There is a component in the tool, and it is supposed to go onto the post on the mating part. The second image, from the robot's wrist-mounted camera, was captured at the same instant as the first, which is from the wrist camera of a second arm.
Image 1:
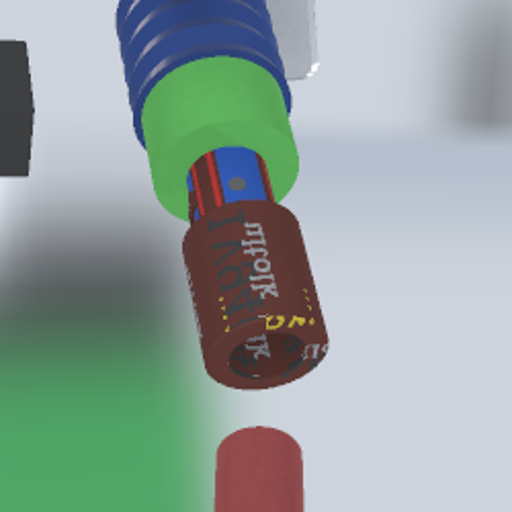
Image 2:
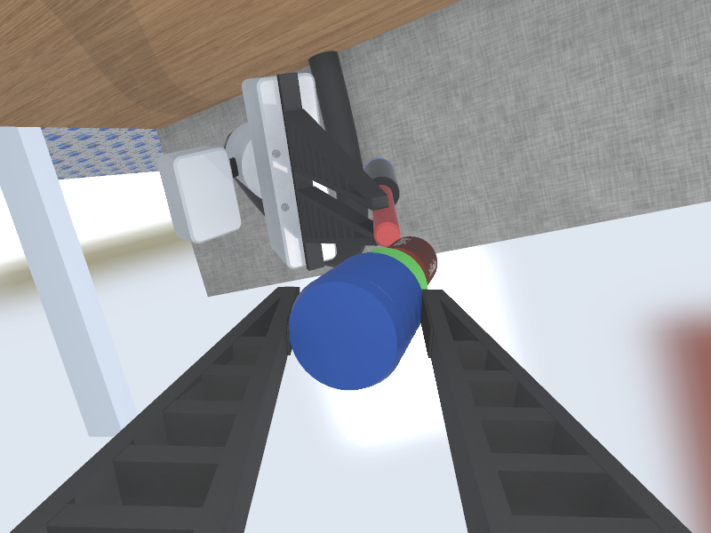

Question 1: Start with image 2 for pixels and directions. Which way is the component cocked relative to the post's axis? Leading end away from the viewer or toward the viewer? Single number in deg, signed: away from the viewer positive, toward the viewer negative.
12.4
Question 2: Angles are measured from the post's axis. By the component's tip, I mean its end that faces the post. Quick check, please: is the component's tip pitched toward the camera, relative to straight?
No
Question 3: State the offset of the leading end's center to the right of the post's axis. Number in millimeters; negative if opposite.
7
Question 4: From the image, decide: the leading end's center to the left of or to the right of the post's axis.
right
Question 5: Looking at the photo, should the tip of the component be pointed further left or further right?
It should be pointed further left.
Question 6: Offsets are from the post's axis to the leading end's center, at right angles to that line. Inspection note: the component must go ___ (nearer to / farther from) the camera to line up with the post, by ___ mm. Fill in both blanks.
Nearer to, 2 mm
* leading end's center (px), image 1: (267, 356)
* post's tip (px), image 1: (259, 452)
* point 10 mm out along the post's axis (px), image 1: (259, 396)
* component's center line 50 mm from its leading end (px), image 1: (209, 100)
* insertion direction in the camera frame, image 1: [0.00, 0.73, -0.69]
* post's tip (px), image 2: (387, 235)
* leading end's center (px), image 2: (411, 262)
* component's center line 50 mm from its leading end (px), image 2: (370, 305)
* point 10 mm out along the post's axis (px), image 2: (388, 244)
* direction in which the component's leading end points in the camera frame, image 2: [0.31, -0.22, 0.92]
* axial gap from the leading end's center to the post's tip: 26 mm
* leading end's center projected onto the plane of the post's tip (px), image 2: (405, 236)
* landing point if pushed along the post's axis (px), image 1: (268, 491)
